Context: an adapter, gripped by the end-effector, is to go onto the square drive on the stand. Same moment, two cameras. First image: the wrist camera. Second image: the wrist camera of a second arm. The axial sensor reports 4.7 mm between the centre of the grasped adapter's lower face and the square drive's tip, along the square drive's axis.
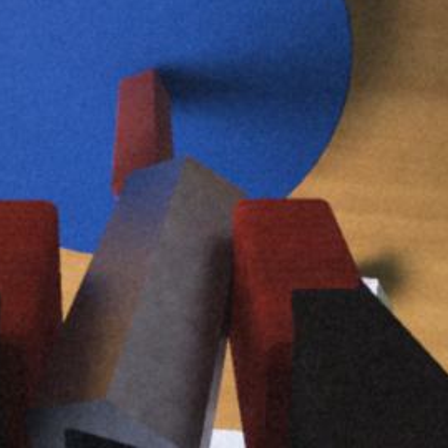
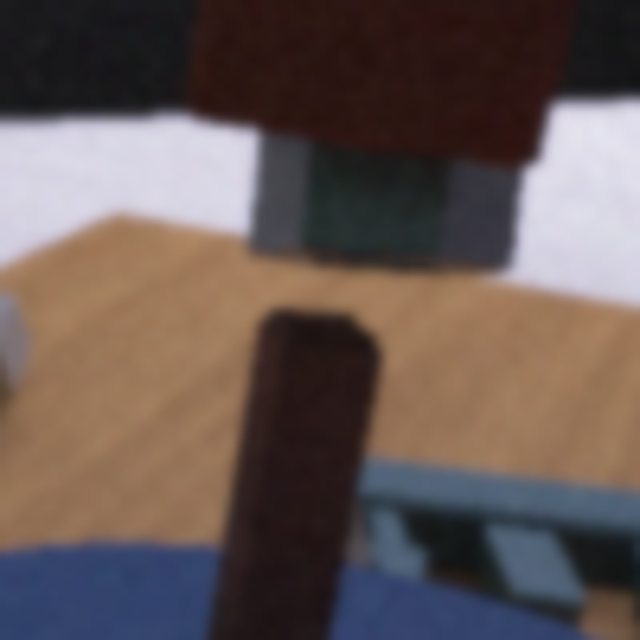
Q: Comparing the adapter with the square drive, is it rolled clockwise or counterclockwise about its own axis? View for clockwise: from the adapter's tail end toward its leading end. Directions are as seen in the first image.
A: clockwise
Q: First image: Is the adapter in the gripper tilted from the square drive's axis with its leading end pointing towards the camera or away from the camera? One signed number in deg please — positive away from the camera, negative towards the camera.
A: -5
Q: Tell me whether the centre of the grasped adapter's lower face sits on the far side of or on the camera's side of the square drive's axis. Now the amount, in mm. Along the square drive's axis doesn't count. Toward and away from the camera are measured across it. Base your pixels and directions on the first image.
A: camera's side, 2.6 mm
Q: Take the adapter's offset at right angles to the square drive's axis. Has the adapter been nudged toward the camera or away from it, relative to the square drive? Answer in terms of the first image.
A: Toward it
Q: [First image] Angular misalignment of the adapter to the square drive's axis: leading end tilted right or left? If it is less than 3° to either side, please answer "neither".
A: right
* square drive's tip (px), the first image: (144, 203)
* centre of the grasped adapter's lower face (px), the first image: (187, 208)
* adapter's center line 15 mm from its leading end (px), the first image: (151, 326)
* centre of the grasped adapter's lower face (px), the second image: (377, 265)
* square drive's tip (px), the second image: (323, 319)
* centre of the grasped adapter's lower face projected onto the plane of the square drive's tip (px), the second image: (362, 345)
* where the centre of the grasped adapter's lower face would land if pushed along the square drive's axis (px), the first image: (184, 182)
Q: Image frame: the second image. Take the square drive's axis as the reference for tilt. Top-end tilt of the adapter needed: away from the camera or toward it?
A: The top end needs tilting 16° toward the camera.
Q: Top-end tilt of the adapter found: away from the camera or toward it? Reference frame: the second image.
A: The top end is tilted 16° away from the camera.
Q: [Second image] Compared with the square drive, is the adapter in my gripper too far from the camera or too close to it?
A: It's too close to the camera.
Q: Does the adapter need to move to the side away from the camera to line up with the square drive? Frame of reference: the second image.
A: Yes
